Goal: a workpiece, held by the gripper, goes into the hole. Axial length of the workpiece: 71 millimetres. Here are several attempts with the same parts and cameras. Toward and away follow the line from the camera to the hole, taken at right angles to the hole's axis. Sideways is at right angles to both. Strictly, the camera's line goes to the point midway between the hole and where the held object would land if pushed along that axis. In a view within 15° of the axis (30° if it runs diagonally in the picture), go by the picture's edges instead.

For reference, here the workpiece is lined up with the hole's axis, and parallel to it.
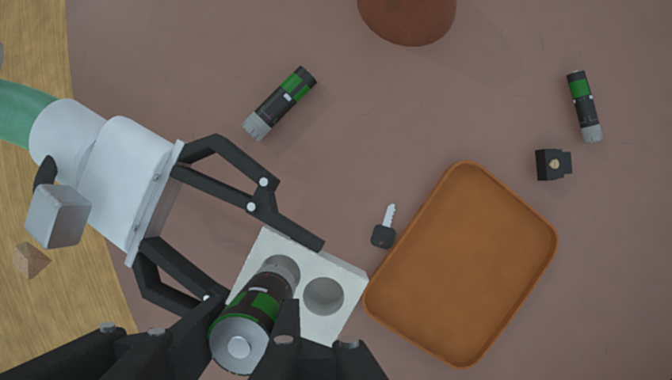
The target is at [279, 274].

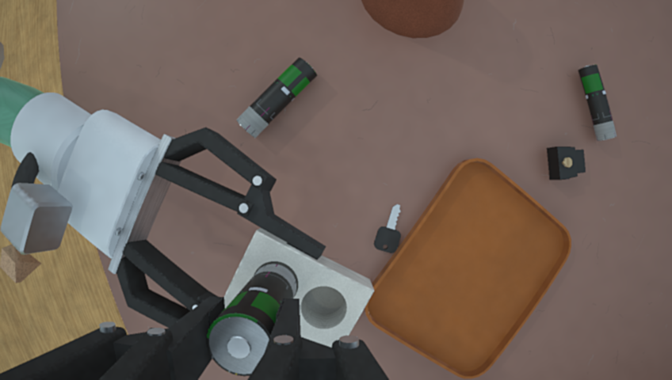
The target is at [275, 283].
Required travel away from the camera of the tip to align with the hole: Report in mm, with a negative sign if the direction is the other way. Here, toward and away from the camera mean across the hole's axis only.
-0.5

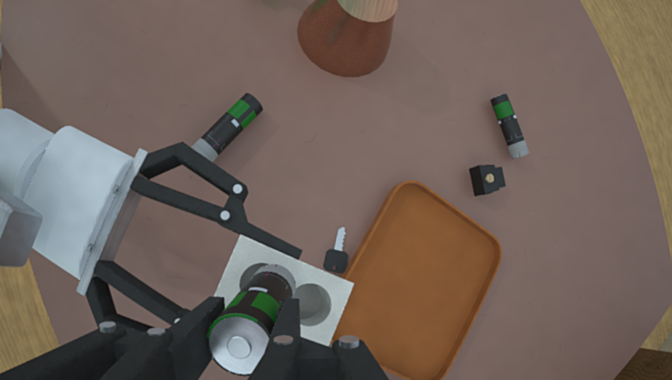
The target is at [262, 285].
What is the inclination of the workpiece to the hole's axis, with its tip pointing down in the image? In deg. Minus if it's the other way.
-10
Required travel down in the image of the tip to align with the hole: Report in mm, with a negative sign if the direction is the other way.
0.6

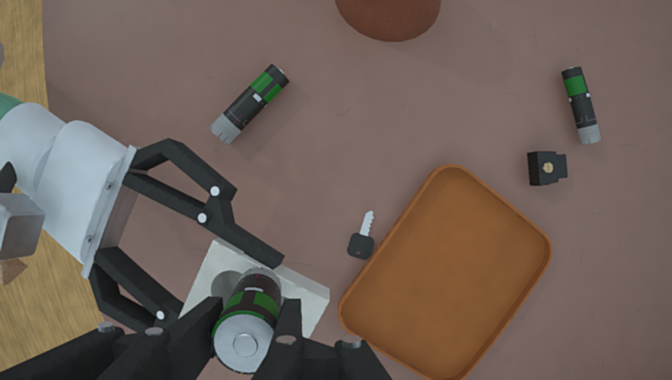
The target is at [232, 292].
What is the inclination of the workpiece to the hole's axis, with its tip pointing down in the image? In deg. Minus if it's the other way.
2
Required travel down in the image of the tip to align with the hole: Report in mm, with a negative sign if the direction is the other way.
3.0

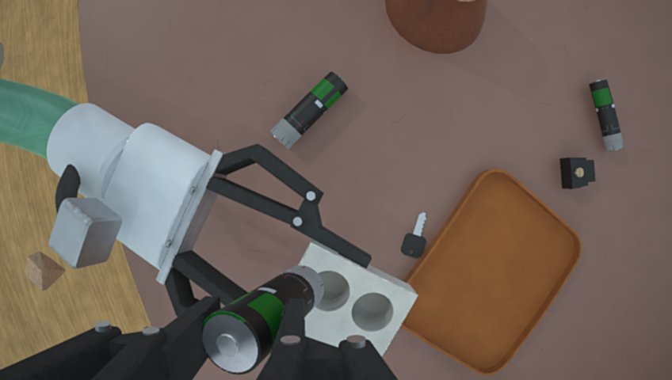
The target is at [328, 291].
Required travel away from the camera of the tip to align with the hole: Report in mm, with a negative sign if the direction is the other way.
5.4

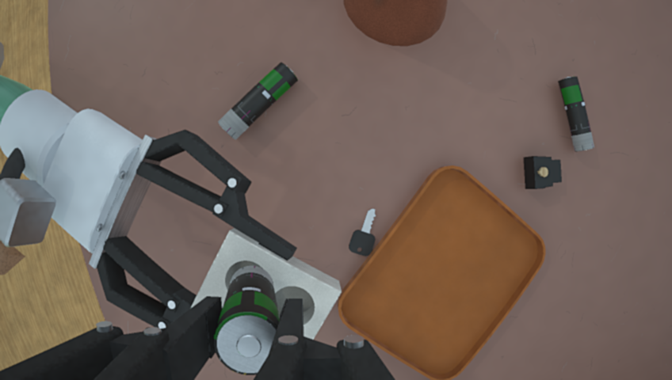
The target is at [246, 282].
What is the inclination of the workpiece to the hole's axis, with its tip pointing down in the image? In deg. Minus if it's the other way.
1
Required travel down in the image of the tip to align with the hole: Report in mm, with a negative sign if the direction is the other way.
-0.2

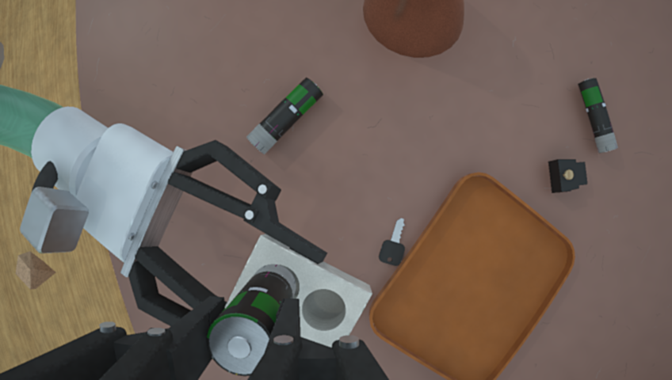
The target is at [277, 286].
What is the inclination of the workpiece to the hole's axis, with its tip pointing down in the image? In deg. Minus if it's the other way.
-4
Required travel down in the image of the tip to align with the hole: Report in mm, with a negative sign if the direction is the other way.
2.6

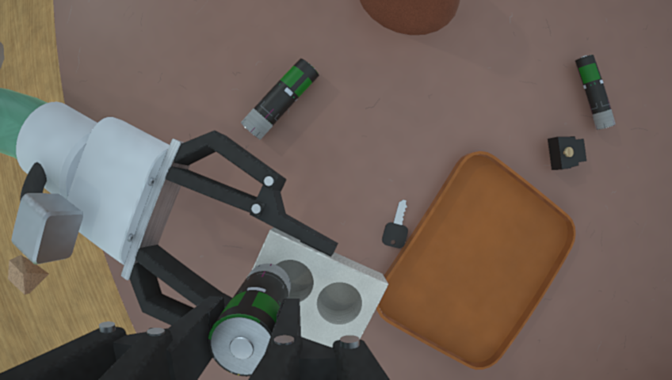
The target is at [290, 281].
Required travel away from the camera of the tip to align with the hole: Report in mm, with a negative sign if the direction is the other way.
-5.0
